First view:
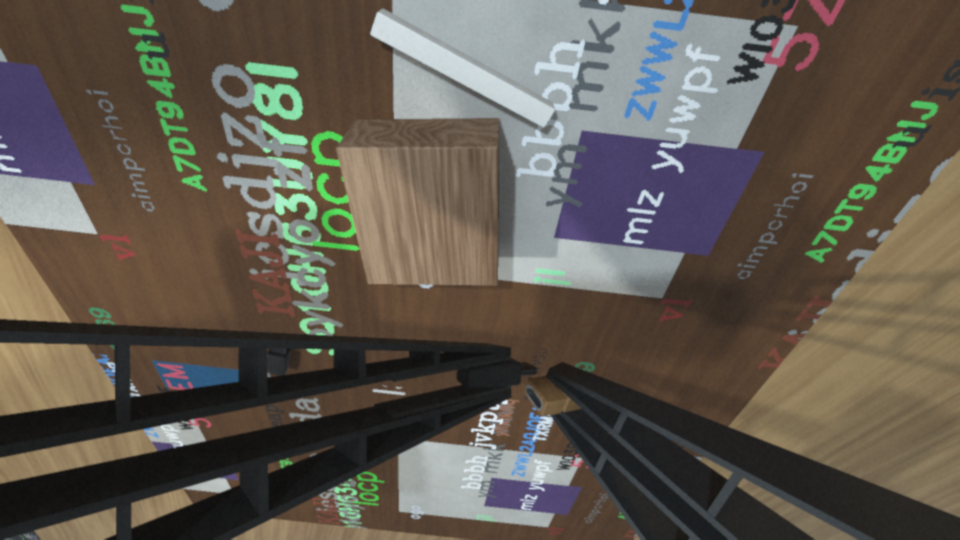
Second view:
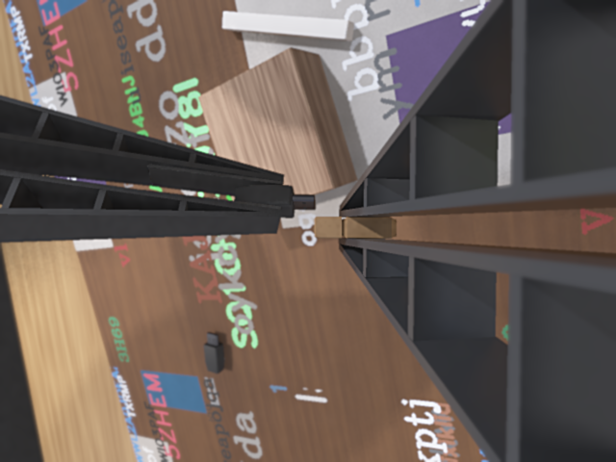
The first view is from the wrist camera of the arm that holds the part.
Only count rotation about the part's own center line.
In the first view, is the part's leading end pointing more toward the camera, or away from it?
Away
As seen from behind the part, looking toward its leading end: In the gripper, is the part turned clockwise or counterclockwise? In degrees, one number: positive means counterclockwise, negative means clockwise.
-5
